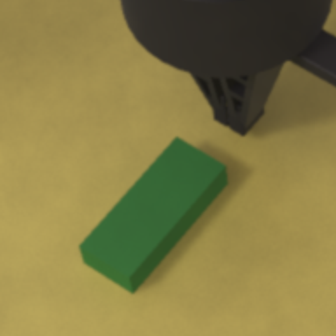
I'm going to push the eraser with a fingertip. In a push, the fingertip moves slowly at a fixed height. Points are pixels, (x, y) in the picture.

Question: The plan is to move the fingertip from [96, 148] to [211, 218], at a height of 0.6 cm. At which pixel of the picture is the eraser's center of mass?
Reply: [155, 214]

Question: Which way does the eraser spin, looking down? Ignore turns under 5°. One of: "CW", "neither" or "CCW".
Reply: CW
